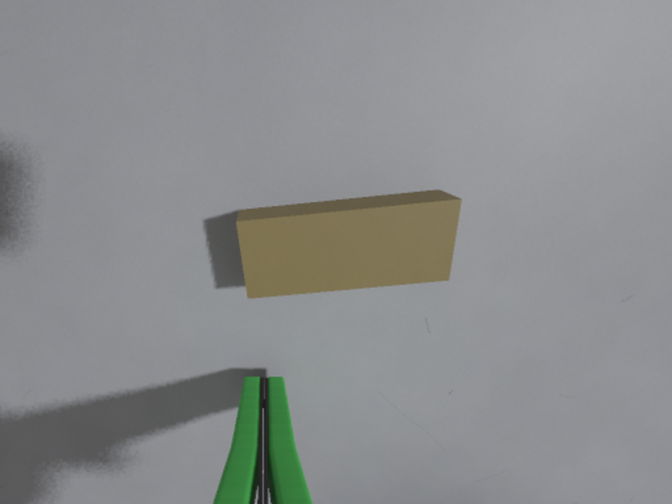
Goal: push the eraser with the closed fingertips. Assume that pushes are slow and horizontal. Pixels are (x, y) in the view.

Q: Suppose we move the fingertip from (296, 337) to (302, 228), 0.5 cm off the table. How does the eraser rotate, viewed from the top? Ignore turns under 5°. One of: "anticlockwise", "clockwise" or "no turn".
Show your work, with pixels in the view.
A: In the view, it goes mostly up.
The center of mass is at (342, 244).
The push's line passes left of the center of mass.
Pushing up, left of the center of mass, turns it clockwise.
Answer: clockwise
